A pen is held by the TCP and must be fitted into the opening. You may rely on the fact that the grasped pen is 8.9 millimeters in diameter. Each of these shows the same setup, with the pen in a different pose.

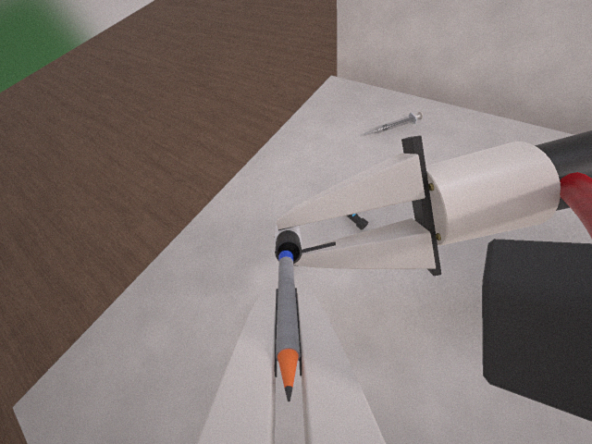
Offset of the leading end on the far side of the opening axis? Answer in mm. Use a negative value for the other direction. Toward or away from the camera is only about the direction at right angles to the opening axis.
0
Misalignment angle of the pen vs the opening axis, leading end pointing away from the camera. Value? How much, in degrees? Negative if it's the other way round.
-7.3
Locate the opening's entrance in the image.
(288, 252)

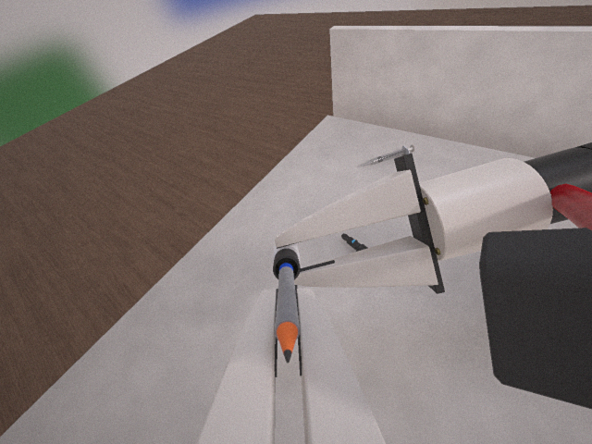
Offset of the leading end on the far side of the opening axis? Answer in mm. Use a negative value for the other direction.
0
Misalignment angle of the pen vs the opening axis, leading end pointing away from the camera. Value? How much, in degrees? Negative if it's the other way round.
0.0
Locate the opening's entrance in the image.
(286, 269)

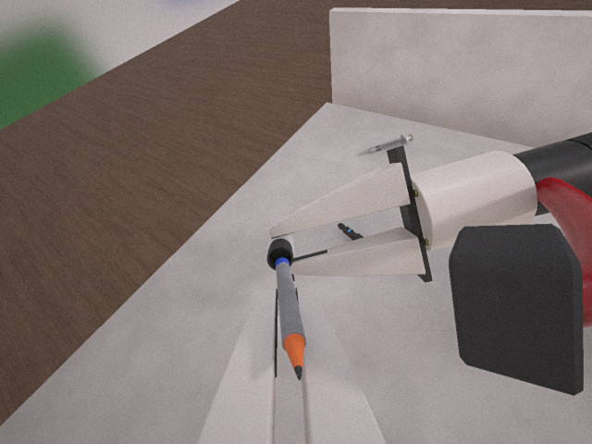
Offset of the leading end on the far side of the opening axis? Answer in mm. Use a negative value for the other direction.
1
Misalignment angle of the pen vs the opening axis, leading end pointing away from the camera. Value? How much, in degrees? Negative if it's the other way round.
-3.5
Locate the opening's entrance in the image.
(280, 258)

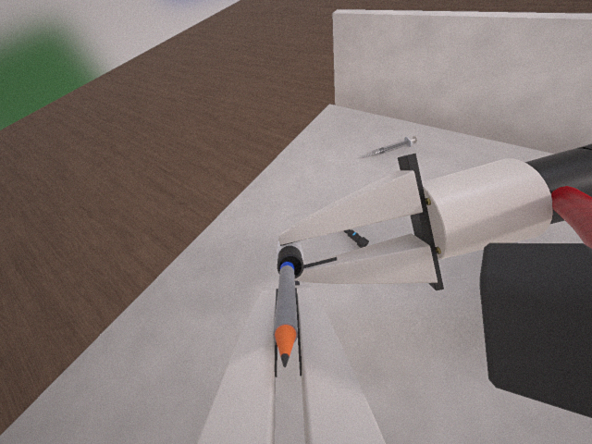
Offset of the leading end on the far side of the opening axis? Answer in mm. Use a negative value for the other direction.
-1
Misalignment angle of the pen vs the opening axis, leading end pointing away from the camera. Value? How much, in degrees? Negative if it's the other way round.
1.5
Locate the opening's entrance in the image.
(290, 266)

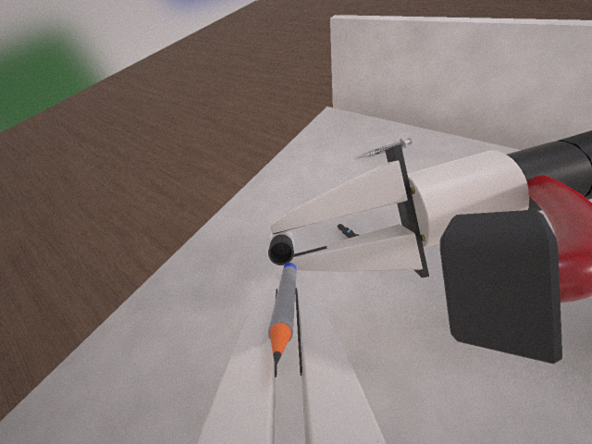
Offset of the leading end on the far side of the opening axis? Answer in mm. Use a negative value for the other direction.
7
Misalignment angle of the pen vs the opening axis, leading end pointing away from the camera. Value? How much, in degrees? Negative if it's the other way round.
1.3
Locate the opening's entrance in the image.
(281, 253)

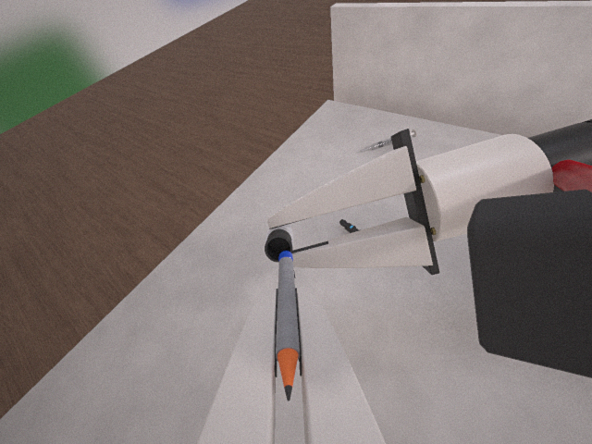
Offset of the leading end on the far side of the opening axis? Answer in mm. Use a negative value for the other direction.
4
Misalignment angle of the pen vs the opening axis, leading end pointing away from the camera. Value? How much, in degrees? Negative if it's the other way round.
-12.9
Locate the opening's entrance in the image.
(278, 248)

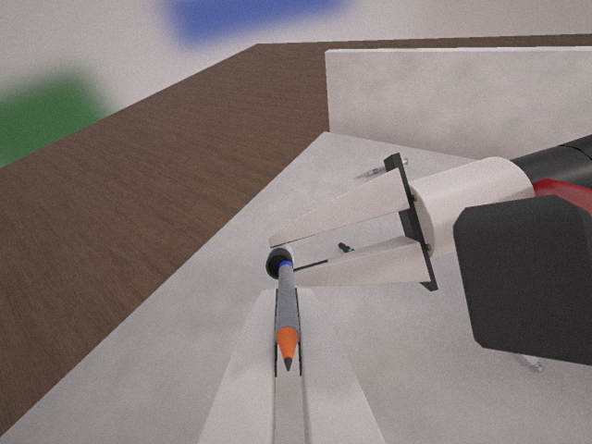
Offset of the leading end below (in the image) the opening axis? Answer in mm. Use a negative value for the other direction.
0
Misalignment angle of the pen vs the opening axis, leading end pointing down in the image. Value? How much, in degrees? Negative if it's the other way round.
-7.2
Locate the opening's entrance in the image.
(279, 266)

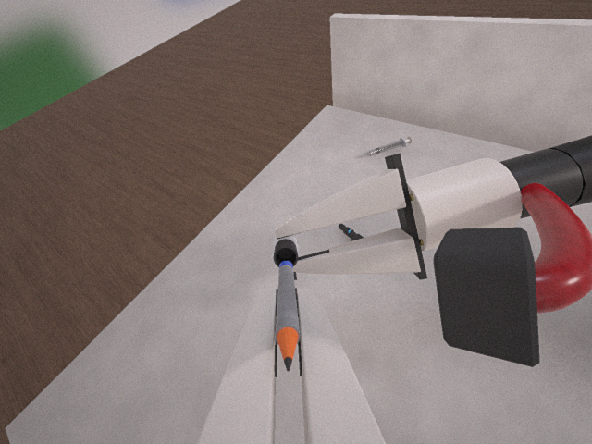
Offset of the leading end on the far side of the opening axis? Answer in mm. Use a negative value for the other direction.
0
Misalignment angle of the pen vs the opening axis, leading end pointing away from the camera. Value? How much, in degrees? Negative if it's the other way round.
0.0
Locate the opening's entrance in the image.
(285, 257)
